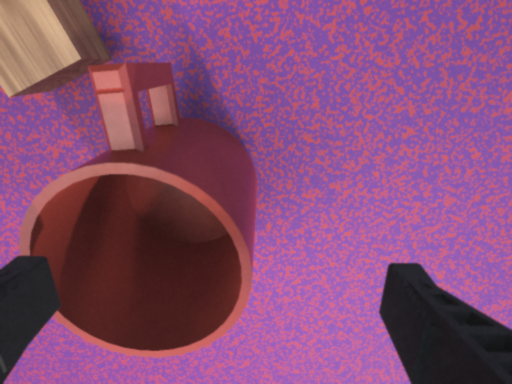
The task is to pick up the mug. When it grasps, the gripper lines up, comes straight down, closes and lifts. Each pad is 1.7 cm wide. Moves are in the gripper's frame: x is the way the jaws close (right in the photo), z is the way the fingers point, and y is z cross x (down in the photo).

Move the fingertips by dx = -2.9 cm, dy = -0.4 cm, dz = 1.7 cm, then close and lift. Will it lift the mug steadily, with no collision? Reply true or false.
true
